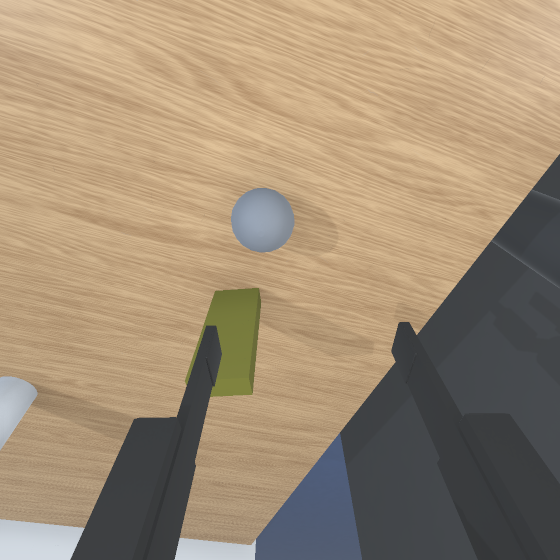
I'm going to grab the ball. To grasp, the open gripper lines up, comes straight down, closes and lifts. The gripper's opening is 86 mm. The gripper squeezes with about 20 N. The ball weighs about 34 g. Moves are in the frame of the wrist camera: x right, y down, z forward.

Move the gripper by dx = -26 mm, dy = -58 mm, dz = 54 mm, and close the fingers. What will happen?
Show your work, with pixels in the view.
Open fingertips: (197, 238) and (323, 235)
Their height above the table: 51 mm
Way in: clear.
Between the pads: nothing. They close 3 mm short of it.
Answer: The fingers miss it, and close on air.

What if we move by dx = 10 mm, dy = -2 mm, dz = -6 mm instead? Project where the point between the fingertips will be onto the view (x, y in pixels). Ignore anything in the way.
(328, 337)

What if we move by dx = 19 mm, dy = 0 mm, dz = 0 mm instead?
(344, 338)

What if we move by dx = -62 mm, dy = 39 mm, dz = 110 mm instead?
(223, 357)

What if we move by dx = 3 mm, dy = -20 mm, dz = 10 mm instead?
(310, 297)

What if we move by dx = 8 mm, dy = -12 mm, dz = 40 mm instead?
(312, 306)

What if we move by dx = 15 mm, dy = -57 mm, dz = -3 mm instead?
(338, 220)

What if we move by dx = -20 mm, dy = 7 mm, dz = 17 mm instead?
(267, 345)

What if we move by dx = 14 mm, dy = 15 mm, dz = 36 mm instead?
(323, 351)
